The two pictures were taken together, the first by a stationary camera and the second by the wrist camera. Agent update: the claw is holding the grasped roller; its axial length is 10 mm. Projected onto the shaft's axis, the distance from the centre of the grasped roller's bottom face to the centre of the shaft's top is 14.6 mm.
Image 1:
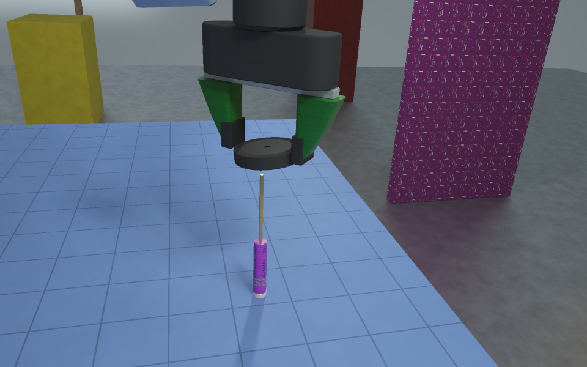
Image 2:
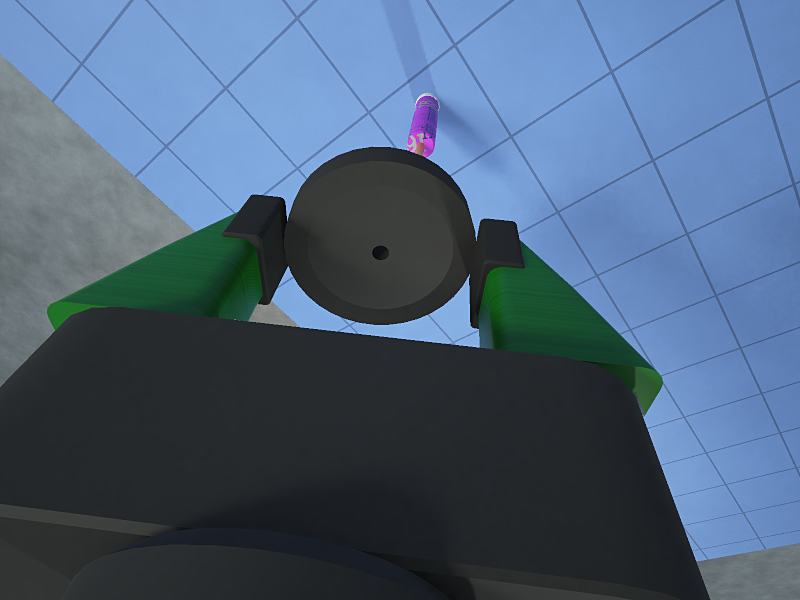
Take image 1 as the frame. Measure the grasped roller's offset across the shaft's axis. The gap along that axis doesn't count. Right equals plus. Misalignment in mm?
4 mm
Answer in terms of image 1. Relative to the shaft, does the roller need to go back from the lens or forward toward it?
Back from the lens, 5 mm.
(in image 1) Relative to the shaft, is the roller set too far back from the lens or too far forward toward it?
Too far forward toward the lens, 5 mm.
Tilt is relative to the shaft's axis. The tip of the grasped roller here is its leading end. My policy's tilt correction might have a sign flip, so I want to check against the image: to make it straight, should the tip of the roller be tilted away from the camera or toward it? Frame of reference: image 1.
The tip should be tilted away from the camera.
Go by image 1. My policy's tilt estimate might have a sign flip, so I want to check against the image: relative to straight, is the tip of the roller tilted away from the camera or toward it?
The tip is tilted toward the camera.
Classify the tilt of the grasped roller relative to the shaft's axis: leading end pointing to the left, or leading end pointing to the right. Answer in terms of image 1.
right
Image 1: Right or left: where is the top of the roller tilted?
left
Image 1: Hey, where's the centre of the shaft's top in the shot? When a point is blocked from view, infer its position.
x=261, y=174
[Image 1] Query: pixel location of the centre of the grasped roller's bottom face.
x=268, y=159
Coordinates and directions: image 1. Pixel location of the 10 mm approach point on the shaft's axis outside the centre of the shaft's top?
x=262, y=162
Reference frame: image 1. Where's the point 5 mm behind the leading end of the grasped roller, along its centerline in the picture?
x=267, y=152
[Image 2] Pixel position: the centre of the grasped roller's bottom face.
x=381, y=233
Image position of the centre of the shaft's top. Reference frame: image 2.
x=408, y=217
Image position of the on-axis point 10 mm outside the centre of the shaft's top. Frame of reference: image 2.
x=405, y=234
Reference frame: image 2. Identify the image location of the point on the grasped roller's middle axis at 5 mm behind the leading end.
x=380, y=243
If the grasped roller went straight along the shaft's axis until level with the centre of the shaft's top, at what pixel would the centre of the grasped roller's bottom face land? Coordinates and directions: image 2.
x=387, y=208
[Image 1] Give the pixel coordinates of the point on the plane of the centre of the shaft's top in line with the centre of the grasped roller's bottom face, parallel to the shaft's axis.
x=267, y=177
